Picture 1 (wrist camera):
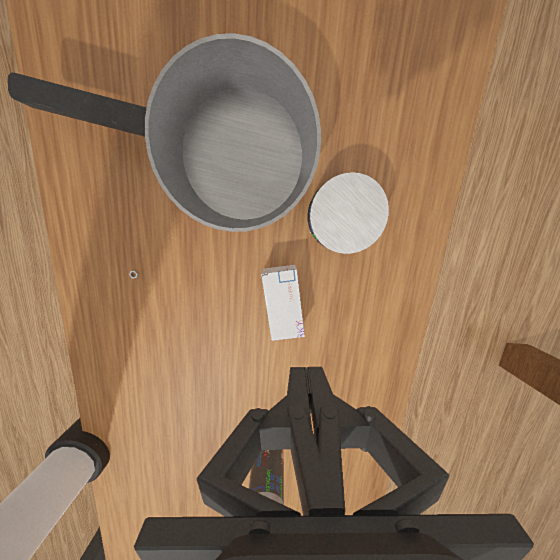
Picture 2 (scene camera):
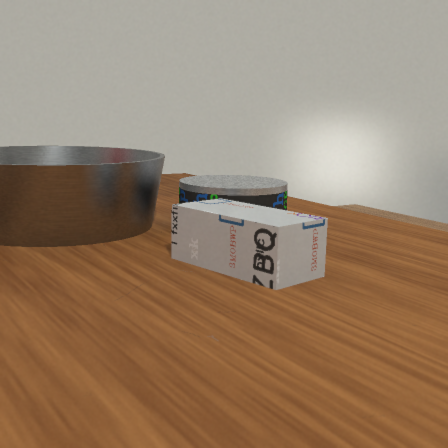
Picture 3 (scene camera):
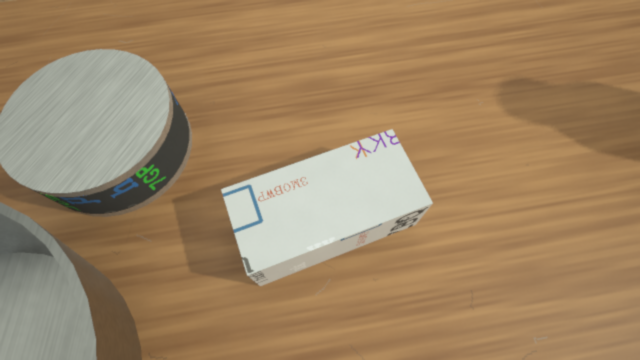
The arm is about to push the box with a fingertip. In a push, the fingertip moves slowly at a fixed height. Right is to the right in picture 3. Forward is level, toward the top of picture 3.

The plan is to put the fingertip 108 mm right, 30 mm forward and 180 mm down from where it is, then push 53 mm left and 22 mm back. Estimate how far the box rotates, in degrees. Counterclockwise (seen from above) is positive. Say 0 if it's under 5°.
0
